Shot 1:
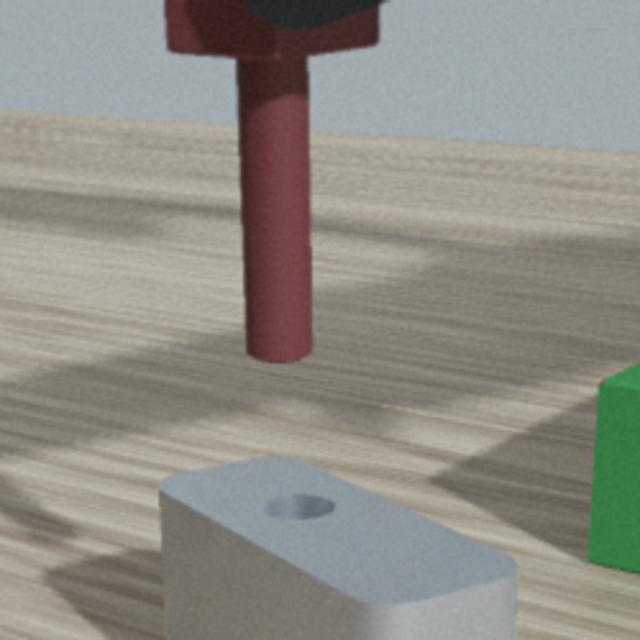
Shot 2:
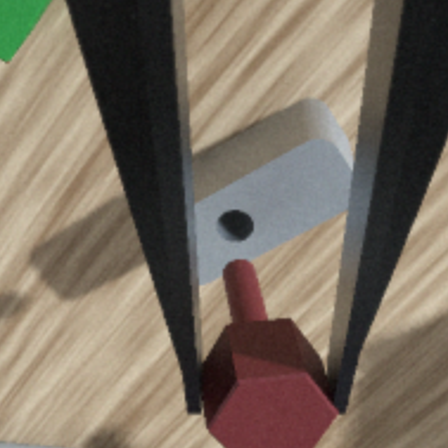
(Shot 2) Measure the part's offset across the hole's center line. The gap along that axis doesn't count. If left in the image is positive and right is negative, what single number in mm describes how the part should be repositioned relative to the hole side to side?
+0.9 mm
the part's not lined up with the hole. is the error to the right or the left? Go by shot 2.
to the right
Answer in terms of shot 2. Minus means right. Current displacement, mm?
-0.9 mm
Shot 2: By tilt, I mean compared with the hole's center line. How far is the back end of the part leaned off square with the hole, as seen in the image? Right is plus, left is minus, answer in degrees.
7°
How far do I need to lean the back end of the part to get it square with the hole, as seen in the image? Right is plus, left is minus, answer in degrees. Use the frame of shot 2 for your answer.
-7°
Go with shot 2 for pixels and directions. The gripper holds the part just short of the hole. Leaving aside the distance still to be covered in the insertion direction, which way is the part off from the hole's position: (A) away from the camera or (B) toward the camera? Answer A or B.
A
